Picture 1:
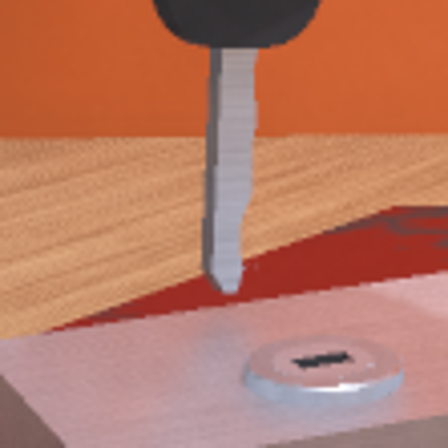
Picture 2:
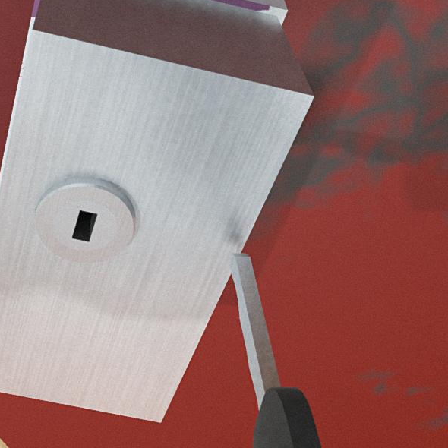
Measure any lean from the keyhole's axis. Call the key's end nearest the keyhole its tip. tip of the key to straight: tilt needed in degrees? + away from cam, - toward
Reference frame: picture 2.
+7°
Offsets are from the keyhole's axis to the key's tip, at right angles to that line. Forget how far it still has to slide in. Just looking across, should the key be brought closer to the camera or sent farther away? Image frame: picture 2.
closer
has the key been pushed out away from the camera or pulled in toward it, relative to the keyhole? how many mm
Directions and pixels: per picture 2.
pushed out away from the camera, 9.3 mm
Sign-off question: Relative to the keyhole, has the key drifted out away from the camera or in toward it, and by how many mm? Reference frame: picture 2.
Out away from the camera, 9.3 mm
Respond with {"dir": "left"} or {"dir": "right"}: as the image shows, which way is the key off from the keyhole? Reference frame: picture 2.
{"dir": "right"}
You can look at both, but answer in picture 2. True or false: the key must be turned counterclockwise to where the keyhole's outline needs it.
False
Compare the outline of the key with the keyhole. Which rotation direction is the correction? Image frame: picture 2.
Clockwise
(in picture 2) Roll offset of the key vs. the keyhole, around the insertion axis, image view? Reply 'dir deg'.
ccw 13
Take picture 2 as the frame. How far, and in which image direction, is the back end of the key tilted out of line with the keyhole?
2° to the right
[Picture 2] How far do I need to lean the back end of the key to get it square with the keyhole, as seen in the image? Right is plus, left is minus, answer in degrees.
-2°
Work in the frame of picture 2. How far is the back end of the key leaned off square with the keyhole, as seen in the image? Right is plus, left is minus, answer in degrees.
2°
